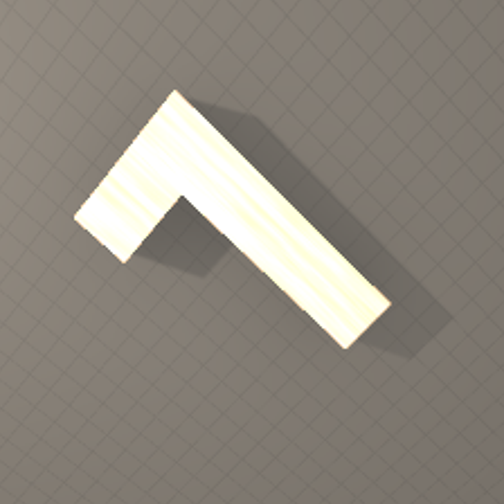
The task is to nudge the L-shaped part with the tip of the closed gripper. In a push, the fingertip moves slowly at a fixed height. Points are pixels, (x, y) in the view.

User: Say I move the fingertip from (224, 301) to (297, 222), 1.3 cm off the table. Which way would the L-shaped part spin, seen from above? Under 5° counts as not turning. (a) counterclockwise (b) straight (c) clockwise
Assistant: a
